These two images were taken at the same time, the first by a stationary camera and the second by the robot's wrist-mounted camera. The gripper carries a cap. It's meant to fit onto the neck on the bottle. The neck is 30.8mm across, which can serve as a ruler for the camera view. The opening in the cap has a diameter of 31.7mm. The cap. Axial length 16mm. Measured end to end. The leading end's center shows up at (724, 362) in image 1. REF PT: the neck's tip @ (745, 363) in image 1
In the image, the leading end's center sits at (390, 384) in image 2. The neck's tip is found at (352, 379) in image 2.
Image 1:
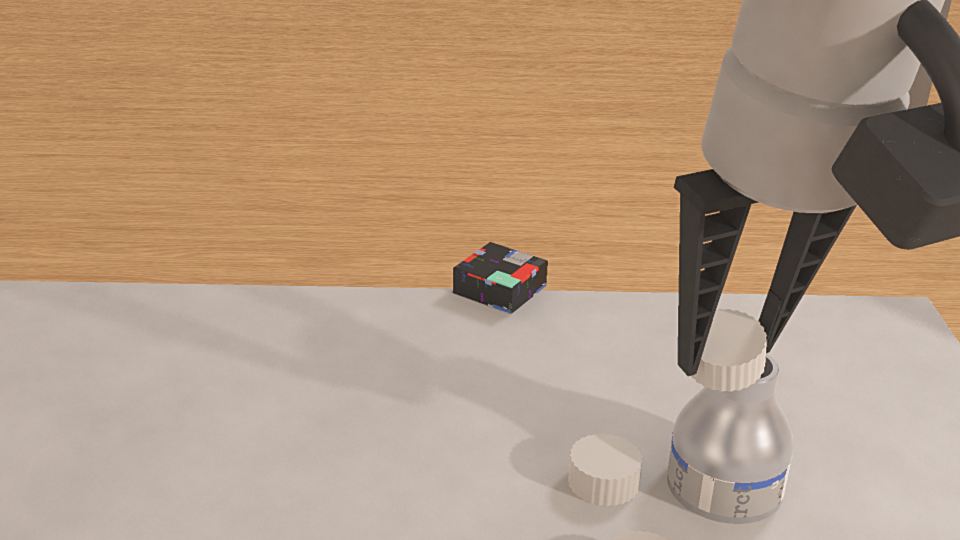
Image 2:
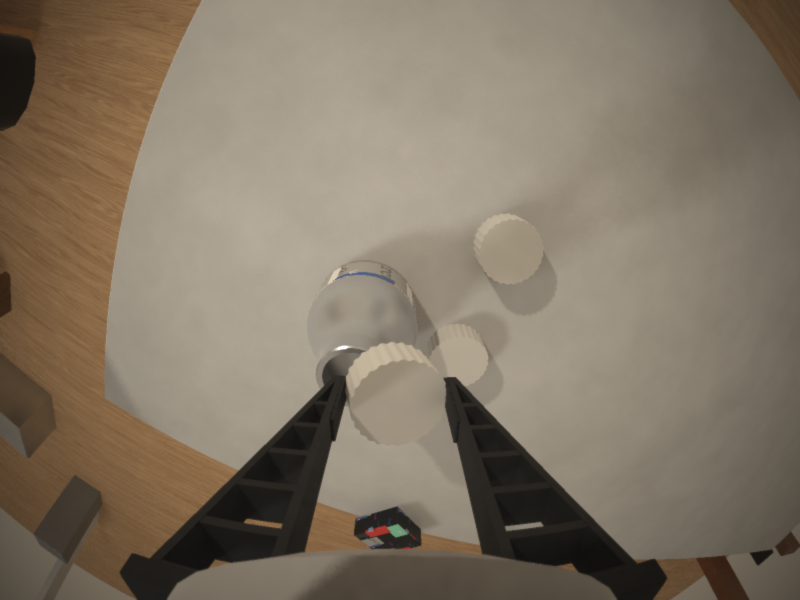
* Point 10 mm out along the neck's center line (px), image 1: (748, 345)
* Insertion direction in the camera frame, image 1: [-0.02, 0.87, 0.49]
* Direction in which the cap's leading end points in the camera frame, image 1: [0.13, 0.73, 0.67]
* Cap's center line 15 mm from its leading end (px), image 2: (399, 403)
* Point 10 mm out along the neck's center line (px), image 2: (349, 393)
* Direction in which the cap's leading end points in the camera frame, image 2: [-0.25, -0.25, 0.94]
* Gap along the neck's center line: 7.3 mm
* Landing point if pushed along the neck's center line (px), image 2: (390, 373)
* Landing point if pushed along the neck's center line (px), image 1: (722, 375)
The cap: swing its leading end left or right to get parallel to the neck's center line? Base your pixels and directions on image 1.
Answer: Left
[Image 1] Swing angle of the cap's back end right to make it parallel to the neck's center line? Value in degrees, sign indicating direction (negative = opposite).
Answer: 5
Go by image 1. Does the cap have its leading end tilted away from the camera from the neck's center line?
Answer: Yes
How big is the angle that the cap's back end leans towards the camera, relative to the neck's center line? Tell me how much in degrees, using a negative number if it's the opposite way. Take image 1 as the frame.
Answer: 15
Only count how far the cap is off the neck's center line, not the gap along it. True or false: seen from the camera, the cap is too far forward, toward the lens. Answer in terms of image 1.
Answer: True
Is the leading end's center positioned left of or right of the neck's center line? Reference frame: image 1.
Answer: Left
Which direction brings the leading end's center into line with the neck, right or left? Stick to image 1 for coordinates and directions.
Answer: Right
